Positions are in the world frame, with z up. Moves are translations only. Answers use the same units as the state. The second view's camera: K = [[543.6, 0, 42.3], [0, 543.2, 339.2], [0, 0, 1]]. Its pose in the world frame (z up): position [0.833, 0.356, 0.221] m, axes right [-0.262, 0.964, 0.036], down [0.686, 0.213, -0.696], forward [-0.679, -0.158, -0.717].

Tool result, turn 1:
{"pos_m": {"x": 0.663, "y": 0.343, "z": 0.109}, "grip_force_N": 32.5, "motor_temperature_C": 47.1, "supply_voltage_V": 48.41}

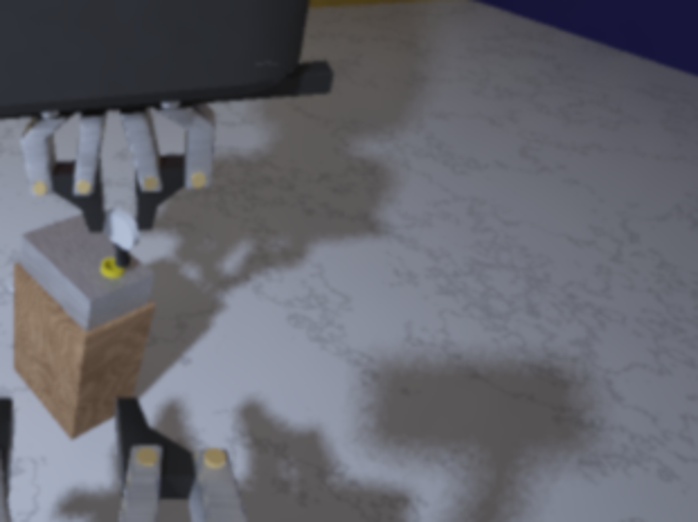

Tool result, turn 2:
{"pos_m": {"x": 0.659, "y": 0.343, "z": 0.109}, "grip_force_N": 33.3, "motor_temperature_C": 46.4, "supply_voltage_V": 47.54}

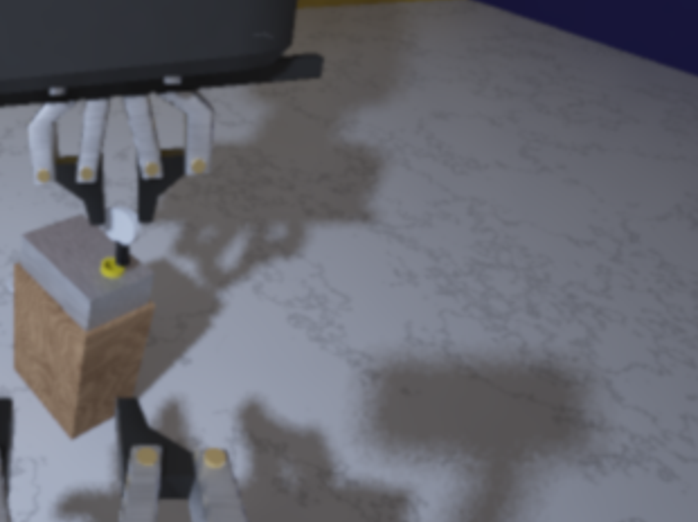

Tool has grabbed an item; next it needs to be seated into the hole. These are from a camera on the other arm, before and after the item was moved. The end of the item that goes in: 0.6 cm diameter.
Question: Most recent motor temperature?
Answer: 46.4 C
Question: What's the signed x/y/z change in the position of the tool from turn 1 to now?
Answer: {"x": -0.004, "y": 0.000, "z": 0.000}
